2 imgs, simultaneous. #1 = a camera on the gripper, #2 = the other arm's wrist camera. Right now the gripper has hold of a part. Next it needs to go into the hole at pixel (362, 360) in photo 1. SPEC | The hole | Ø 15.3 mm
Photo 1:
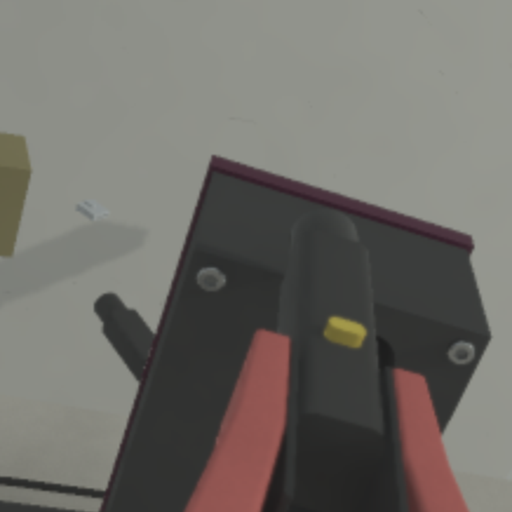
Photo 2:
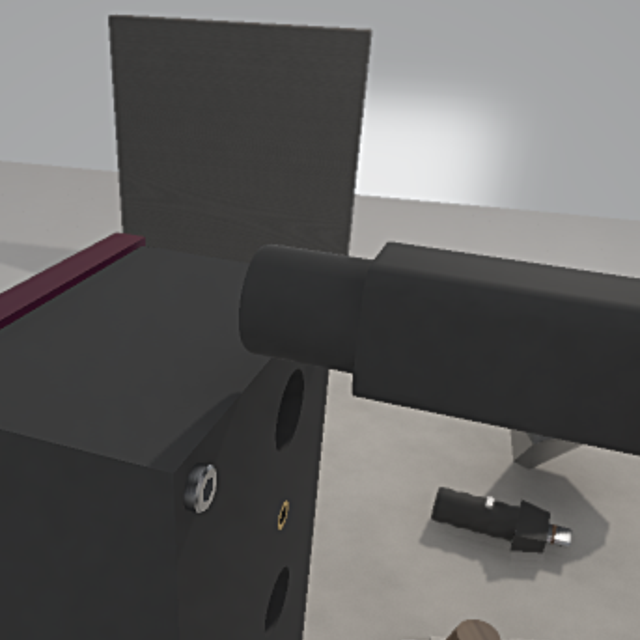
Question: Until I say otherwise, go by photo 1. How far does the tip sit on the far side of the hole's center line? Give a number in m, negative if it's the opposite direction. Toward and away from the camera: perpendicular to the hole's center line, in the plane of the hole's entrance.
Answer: -0.0328

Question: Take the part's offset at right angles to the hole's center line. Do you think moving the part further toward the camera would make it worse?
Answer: Yes
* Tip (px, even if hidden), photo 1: [324, 237]
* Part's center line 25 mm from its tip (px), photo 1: [324, 296]
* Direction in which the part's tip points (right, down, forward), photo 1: [0.00, -0.46, 0.89]
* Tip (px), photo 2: [258, 298]
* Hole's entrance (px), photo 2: [290, 411]
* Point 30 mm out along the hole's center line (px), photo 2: [462, 449]
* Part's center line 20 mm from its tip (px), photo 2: [405, 325]
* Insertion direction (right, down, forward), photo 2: [-0.94, -0.22, 0.27]
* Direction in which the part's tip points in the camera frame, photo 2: [-0.94, -0.22, 0.27]
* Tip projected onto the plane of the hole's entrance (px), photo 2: [257, 298]
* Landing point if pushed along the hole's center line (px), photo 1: [324, 237]
